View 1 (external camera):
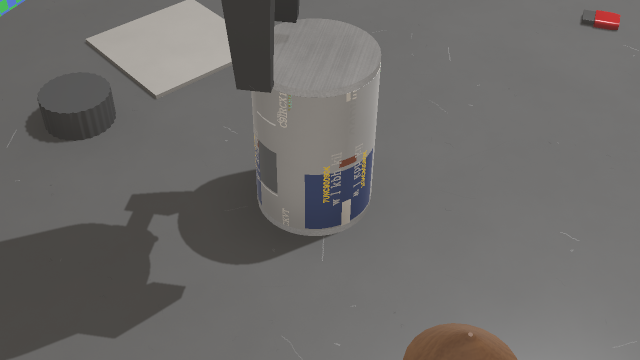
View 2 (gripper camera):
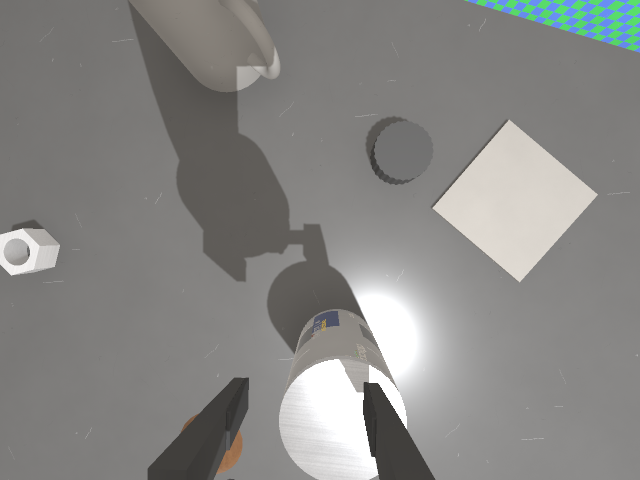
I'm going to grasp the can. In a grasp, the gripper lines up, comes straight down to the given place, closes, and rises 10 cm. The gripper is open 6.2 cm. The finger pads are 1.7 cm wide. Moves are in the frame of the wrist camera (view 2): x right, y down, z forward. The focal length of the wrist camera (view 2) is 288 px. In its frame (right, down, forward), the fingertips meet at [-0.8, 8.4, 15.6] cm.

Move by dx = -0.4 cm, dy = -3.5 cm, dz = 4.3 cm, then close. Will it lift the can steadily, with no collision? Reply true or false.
false
